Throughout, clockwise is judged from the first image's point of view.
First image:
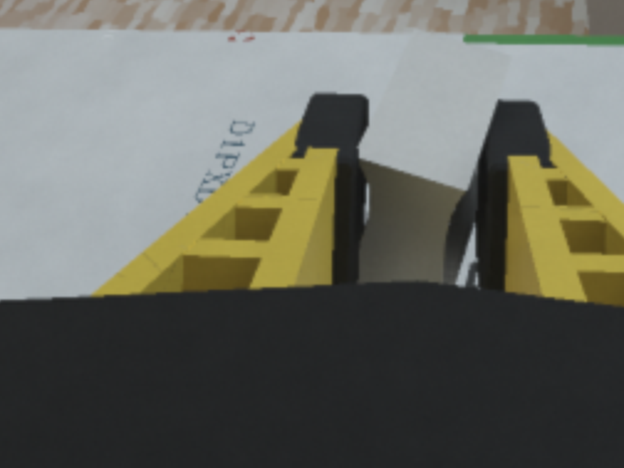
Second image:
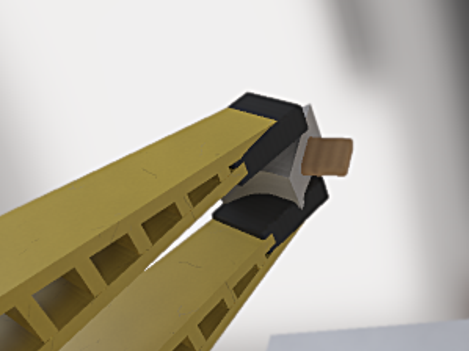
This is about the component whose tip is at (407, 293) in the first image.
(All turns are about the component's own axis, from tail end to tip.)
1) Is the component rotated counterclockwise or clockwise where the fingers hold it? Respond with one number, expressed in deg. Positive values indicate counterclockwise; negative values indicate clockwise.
-15
